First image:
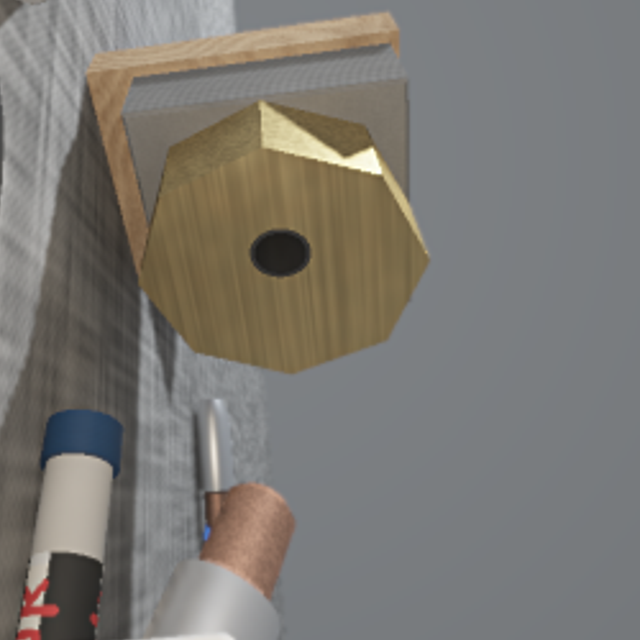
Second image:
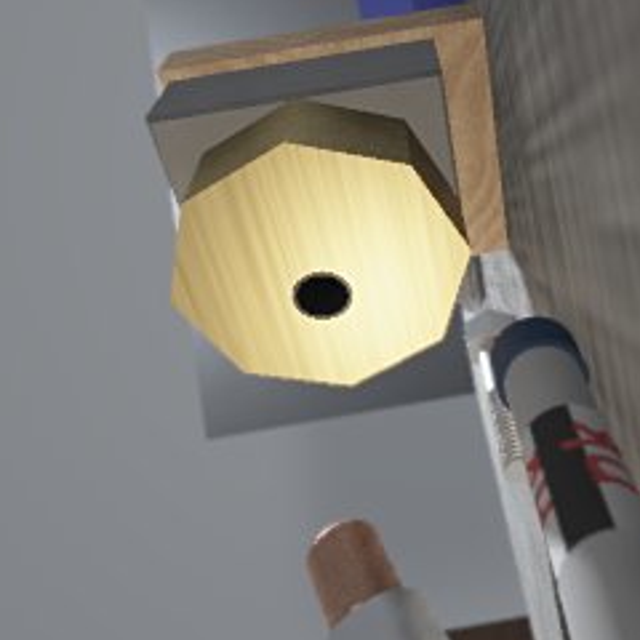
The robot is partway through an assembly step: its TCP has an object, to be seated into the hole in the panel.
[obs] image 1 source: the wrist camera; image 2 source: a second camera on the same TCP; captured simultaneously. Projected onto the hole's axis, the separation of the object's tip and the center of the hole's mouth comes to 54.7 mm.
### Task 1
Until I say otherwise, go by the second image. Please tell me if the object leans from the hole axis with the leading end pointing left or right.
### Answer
Left
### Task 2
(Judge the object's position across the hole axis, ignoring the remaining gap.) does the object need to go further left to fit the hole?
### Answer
yes
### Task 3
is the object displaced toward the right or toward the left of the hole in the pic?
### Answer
toward the right
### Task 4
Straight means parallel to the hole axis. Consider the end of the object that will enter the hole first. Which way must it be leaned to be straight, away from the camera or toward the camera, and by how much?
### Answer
Toward the camera, 5.5°
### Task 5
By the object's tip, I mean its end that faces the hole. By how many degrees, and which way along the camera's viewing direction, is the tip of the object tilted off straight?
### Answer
5.5° away from the camera
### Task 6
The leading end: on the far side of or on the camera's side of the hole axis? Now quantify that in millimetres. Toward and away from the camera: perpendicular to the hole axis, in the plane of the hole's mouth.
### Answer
Camera's side, 1.7 mm
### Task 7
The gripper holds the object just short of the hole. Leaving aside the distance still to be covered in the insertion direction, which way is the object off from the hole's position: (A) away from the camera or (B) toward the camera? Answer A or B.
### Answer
B
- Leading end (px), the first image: (264, 500)
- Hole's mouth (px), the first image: (280, 253)
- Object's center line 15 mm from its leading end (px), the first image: (222, 606)
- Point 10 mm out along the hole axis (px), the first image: (282, 285)
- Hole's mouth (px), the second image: (322, 296)
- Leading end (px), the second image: (338, 540)
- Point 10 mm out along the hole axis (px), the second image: (320, 329)
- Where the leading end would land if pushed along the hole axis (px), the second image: (346, 290)
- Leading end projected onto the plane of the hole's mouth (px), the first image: (256, 257)
